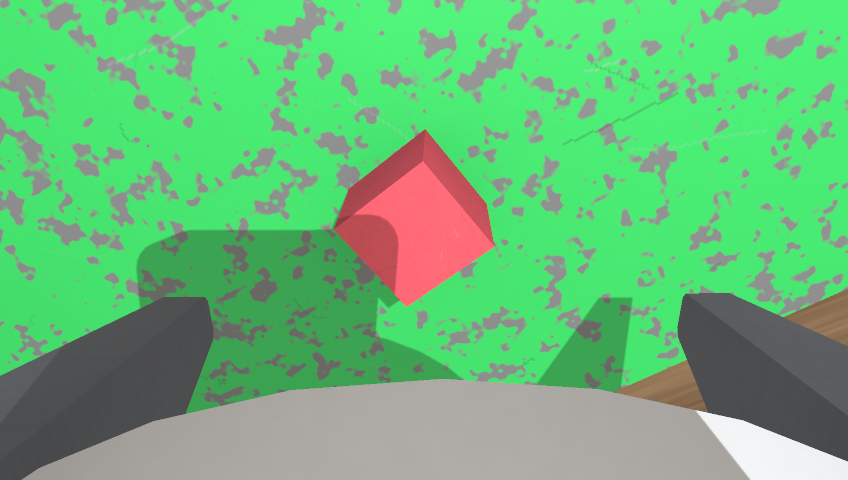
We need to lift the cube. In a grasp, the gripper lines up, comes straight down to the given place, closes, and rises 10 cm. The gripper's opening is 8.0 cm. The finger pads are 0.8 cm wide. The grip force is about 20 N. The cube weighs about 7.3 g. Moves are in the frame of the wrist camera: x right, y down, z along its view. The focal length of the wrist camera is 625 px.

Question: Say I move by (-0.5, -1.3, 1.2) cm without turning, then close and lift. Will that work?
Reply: Yes.

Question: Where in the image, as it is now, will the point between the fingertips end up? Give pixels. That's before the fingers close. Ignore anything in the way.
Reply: (414, 237)

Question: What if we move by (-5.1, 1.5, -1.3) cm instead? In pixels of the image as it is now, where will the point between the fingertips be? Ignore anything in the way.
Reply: (103, 422)

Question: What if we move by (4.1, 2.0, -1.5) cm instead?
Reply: (724, 463)

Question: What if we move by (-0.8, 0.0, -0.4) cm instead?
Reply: (397, 317)

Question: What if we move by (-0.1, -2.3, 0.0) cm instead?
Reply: (439, 181)

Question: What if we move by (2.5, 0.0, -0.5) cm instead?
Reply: (600, 316)

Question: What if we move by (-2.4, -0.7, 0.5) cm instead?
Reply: (307, 273)
